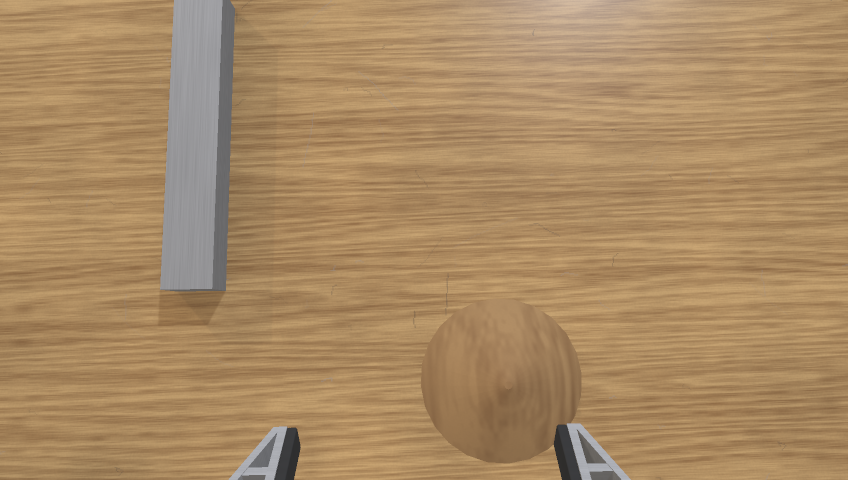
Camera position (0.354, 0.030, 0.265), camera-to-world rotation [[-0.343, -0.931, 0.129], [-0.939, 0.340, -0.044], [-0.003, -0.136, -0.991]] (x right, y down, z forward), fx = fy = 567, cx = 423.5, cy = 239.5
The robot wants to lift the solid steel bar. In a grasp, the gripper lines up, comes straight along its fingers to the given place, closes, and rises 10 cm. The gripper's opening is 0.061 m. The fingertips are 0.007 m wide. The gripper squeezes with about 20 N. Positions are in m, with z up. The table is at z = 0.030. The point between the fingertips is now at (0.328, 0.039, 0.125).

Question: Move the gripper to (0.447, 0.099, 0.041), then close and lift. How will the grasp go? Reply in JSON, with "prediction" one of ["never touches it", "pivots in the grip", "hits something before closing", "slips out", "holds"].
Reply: {"prediction": "holds"}

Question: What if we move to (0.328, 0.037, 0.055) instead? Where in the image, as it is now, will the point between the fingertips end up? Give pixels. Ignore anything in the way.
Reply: (433, 392)
